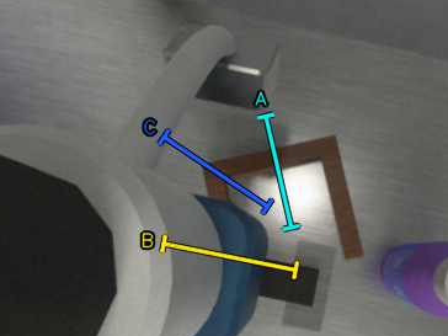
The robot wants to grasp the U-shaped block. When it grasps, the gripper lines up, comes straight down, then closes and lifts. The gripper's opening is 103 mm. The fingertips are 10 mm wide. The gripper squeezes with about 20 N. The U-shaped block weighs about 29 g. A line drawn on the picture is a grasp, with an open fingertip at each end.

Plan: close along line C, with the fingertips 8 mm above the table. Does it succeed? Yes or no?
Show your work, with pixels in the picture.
Open fingertips: [164, 137] and [267, 206]
Way in: clear.
The fingers overlap it by 4 mm from their tips.
Width at the pads: 25 mm
Once gripped, the pads press on it about 20° from head-on.
Weight: about 29 g
Center of mass: [279, 195], 54 mm horizontally from the middle of where it's gripped
The pads can hold that.
Answer: Yes
